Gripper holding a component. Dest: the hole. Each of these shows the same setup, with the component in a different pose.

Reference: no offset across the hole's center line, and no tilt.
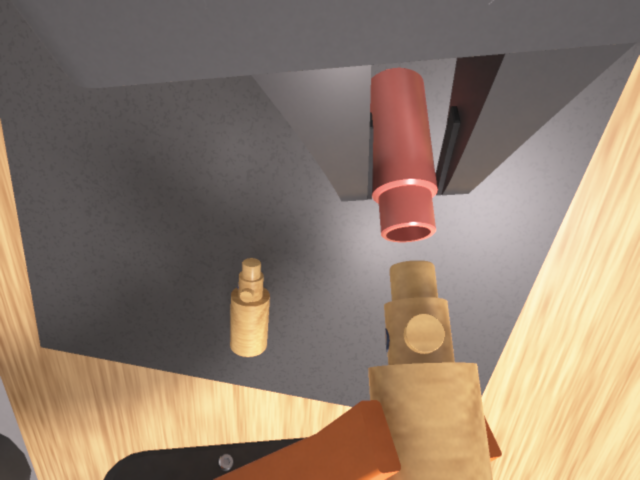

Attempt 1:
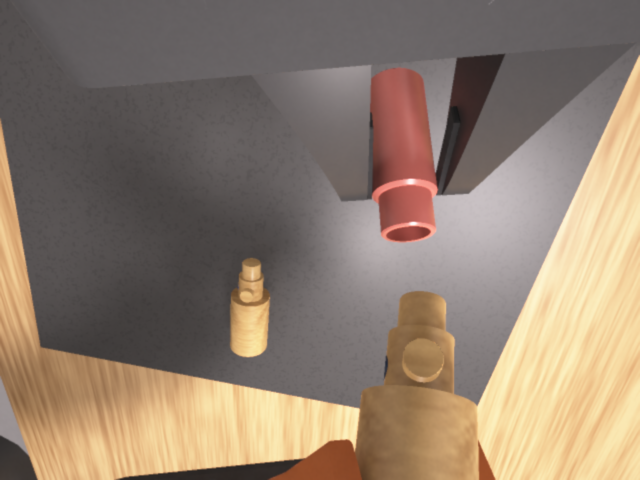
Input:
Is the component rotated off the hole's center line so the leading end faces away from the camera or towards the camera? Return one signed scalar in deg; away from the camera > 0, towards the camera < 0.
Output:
+14

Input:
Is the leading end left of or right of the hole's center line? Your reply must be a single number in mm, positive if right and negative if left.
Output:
+1.8

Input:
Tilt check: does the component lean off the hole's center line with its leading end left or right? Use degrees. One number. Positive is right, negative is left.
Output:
+8
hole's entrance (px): (408,234)

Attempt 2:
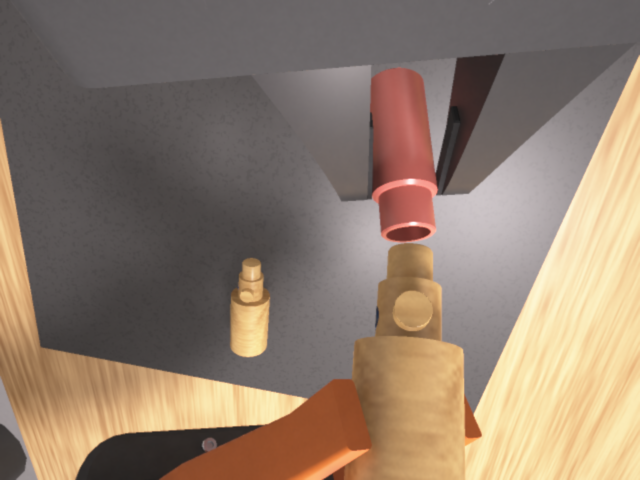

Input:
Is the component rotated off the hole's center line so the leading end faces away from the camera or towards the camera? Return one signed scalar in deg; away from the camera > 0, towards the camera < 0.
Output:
+5

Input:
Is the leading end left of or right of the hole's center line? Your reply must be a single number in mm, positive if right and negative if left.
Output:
+0.1

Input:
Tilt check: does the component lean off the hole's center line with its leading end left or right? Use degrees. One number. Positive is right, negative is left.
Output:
+7
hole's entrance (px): (408,234)

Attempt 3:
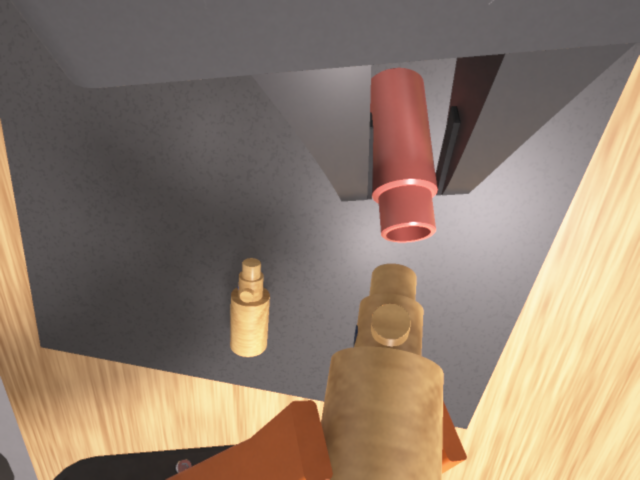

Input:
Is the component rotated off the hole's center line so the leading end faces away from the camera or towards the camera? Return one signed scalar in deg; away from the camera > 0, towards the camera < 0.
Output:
+17

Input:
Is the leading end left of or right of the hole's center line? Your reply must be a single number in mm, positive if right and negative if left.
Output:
-4.3

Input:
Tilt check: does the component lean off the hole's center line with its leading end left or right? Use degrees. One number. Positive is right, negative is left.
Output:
+8
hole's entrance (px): (408,234)

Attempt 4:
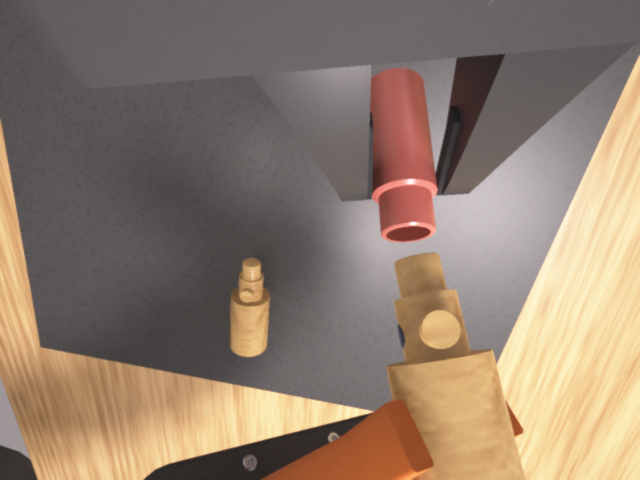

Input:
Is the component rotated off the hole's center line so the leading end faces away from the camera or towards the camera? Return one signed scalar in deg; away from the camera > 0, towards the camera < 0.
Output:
-7

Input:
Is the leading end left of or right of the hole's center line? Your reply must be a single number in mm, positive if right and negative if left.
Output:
+1.3

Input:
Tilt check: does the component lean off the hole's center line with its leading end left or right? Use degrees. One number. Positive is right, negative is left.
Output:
-6
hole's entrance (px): (408,234)

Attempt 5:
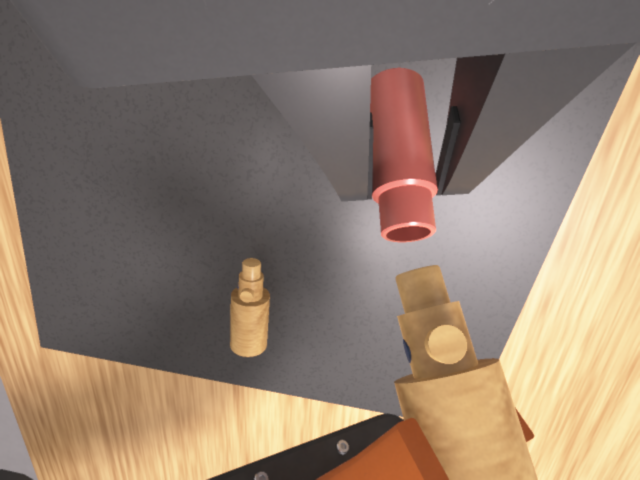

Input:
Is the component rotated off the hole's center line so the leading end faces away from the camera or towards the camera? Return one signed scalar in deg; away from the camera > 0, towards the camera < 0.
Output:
-8

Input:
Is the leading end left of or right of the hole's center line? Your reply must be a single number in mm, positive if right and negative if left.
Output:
+1.1

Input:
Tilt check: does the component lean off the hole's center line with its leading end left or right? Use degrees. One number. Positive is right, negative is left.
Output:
-10
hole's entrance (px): (408,234)

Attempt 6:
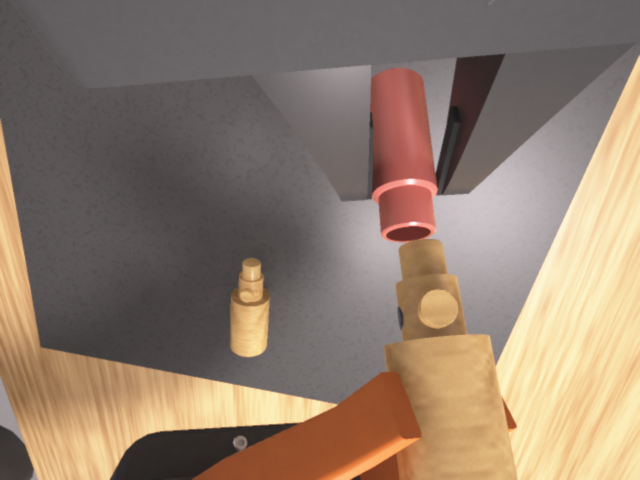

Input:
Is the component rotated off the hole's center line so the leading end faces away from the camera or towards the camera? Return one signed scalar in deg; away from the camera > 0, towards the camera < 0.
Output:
-1

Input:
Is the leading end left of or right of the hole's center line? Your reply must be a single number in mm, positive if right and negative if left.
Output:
+2.6

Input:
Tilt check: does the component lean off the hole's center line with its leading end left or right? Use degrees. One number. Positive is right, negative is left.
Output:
-3
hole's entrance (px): (408,234)

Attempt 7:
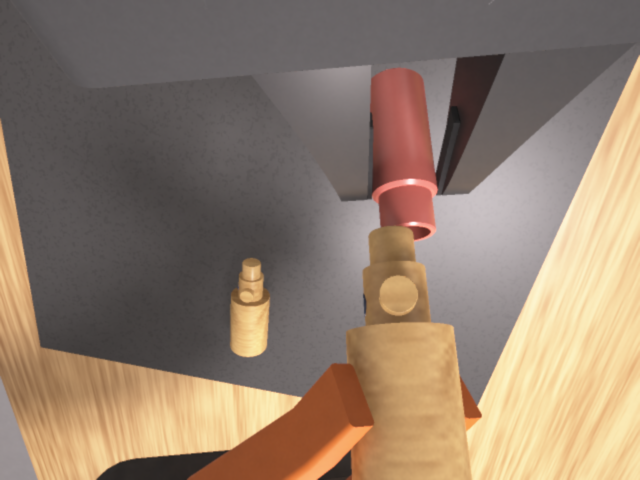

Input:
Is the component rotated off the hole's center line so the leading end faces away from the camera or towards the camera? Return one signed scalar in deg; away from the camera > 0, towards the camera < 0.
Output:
0

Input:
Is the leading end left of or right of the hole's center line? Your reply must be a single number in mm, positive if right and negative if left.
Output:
-4.4

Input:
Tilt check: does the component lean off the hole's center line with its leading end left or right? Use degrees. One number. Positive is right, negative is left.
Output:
0
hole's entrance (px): (408,234)
